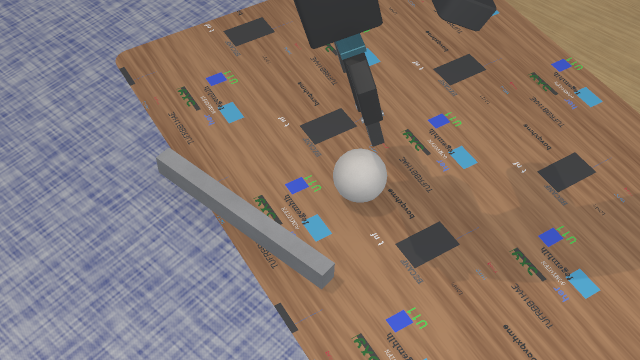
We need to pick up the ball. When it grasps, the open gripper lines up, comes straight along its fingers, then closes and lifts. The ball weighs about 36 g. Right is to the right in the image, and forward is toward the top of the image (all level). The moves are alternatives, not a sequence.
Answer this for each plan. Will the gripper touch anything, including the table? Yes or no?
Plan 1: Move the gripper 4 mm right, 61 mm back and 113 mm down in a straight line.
Yes
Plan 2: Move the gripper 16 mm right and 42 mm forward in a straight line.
No
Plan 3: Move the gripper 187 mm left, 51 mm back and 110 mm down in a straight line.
Yes
